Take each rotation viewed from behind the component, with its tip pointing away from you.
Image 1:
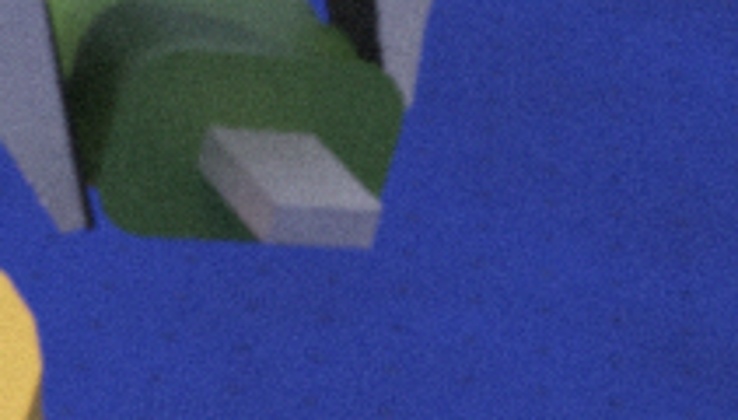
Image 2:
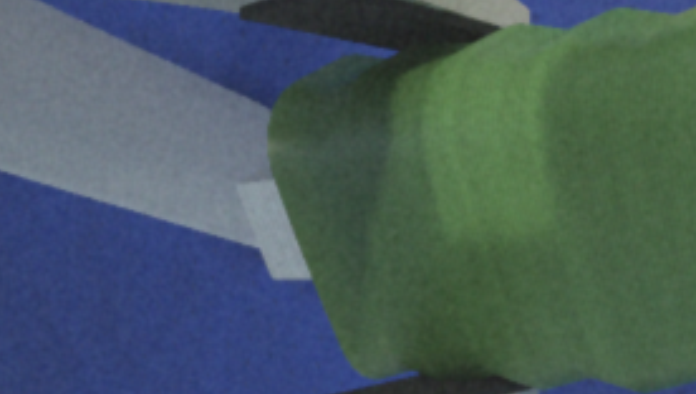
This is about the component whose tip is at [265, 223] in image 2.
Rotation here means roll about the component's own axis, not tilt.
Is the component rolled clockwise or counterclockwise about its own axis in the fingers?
counterclockwise
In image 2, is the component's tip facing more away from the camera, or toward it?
away
